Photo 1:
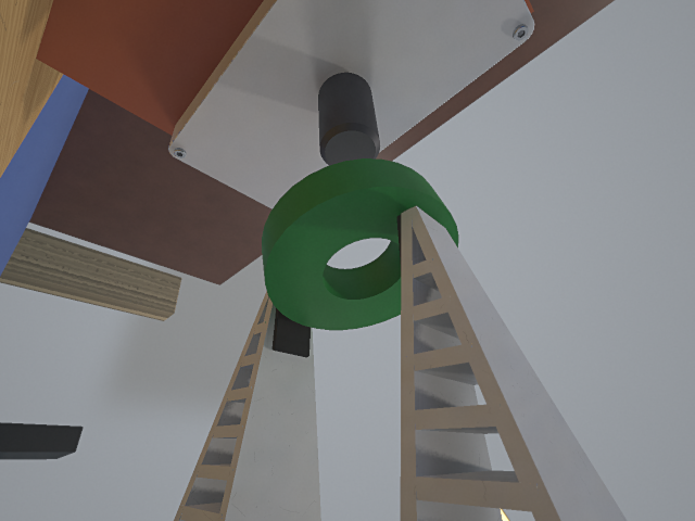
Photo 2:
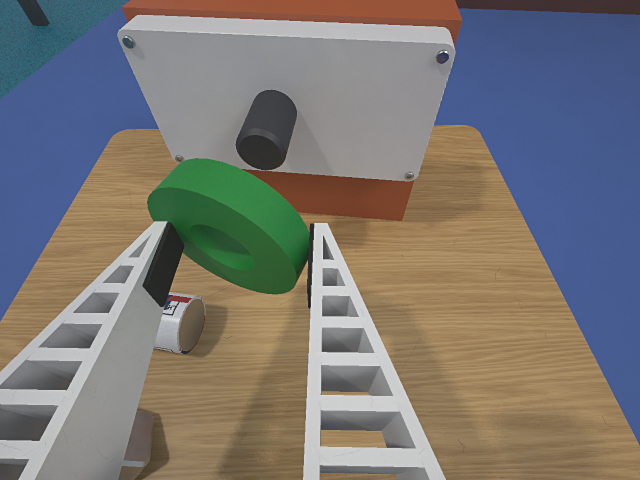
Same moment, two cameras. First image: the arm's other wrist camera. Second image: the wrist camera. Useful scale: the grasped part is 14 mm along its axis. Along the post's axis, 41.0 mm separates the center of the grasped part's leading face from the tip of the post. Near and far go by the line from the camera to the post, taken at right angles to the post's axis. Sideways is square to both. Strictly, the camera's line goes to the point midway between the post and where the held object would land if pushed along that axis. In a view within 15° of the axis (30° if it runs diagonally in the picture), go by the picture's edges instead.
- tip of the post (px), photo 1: (350, 152)
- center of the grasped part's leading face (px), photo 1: (354, 240)
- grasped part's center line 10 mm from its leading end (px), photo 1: (361, 261)
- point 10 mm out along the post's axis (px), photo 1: (352, 170)
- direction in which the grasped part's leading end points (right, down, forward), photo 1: [-0.23, -0.69, 0.69]
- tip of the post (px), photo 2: (260, 153)
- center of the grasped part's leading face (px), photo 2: (241, 220)
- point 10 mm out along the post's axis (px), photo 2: (254, 167)
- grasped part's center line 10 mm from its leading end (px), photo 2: (228, 240)
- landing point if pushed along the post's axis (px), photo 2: (264, 153)
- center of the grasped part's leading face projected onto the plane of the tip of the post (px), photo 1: (346, 155)
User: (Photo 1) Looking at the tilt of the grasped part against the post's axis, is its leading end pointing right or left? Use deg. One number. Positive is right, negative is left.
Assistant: -11
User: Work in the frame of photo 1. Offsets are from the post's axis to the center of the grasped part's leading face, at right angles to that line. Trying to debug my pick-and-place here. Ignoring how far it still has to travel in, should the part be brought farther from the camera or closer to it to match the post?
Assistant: Closer
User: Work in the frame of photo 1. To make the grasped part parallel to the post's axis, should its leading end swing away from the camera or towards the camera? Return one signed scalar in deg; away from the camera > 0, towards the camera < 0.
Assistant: -12
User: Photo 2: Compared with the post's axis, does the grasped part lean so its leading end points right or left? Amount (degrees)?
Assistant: right, 14°
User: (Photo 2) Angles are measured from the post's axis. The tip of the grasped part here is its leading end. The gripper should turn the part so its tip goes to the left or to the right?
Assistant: So the tip goes to the left.
